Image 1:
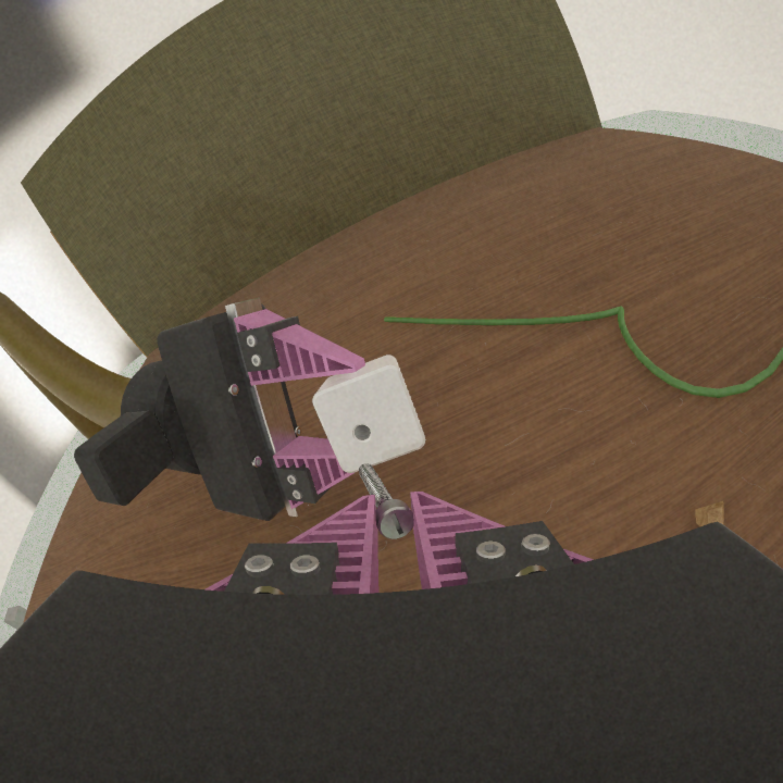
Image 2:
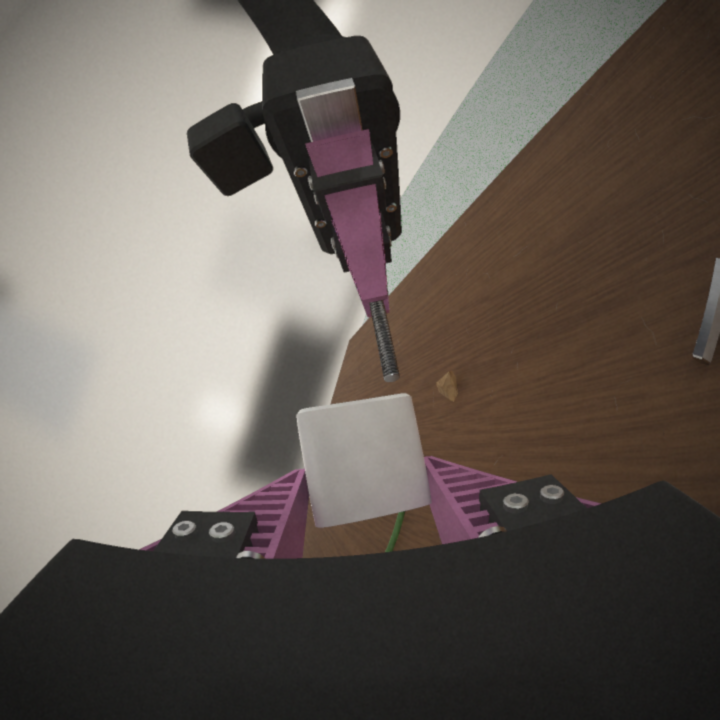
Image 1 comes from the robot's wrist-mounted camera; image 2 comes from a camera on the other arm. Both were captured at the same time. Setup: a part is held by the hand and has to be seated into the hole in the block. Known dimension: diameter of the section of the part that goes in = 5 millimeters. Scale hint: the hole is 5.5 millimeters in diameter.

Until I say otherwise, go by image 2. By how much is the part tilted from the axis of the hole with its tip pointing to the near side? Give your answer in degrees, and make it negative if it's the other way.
+14
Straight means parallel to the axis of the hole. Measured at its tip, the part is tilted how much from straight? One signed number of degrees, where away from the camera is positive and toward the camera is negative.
-14°
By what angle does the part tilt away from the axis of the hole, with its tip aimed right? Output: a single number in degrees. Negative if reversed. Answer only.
-1
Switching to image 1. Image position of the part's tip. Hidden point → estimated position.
[365, 469]
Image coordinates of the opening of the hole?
[362, 433]
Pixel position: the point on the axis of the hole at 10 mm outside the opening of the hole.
[361, 443]
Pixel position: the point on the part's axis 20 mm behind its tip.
[380, 496]
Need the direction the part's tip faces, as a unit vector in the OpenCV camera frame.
[-0.27, -0.19, 0.94]
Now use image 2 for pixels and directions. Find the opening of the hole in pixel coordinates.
[359, 406]
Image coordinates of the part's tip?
[392, 378]
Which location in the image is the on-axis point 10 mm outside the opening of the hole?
[353, 372]
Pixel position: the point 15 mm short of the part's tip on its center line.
[383, 335]
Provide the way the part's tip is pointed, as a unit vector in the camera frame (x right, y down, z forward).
[0.14, 0.86, -0.49]
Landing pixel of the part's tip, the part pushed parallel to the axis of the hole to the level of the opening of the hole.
[396, 398]
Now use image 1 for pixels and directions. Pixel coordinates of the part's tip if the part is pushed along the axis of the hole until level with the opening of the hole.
[366, 462]
